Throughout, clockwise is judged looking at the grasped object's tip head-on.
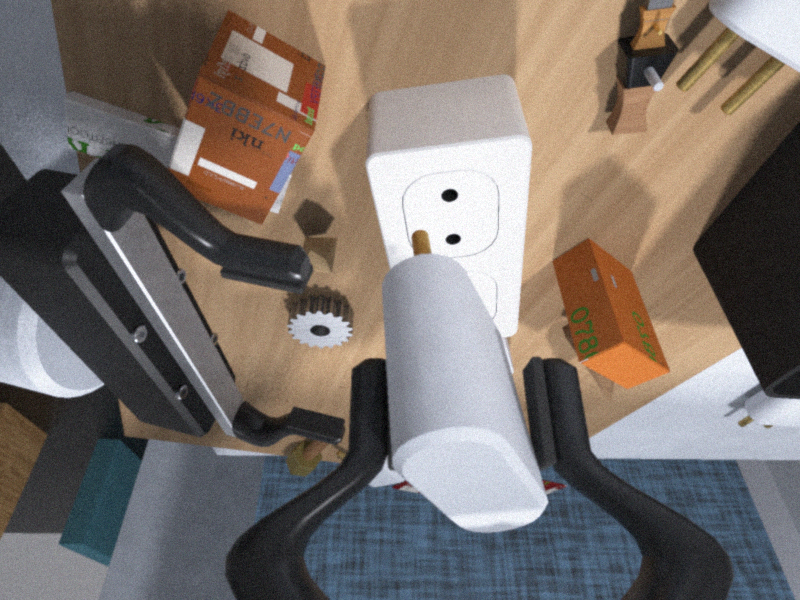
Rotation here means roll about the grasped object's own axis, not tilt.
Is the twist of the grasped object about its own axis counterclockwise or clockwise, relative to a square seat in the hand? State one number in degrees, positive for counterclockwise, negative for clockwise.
-27
